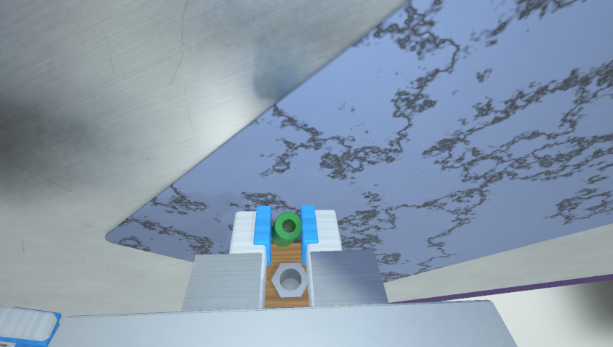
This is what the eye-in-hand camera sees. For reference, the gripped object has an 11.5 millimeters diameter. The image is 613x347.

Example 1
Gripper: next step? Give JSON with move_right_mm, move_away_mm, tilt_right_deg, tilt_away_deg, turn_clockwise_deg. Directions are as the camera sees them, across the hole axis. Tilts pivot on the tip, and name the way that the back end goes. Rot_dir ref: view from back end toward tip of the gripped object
{"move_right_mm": 4.2, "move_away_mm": 4.3, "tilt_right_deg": -9, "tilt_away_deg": 13, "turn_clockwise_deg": 0}

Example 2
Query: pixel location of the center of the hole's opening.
(290, 279)

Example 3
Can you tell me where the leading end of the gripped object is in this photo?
(282, 234)

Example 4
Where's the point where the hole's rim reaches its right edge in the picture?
(301, 279)

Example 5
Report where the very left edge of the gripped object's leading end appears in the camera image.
(269, 233)

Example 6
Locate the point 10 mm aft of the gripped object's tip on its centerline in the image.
(286, 229)

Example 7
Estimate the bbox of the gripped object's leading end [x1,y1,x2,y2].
[269, 221, 295, 246]

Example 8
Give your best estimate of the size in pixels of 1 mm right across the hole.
1.5

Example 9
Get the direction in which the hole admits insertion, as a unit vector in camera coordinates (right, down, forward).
[-0.05, 0.56, 0.83]

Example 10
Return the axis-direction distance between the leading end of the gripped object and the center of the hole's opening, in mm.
85.6

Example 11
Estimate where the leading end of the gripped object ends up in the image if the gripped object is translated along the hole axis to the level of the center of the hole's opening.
(284, 286)

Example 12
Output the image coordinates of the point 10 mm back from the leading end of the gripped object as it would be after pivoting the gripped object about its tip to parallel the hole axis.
(282, 224)
